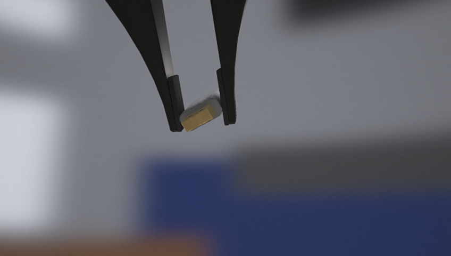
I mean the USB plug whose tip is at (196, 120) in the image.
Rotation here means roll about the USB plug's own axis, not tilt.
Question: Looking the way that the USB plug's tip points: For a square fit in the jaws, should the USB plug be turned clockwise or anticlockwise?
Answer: Anticlockwise
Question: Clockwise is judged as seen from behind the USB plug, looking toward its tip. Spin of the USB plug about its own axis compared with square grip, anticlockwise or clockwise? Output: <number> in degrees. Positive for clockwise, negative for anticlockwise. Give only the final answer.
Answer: 20
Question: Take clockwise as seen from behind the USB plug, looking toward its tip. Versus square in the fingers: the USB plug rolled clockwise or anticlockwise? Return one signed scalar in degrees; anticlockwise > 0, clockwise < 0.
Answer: -20
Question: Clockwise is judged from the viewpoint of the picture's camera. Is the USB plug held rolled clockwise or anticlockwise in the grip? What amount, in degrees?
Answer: Anticlockwise, 20°
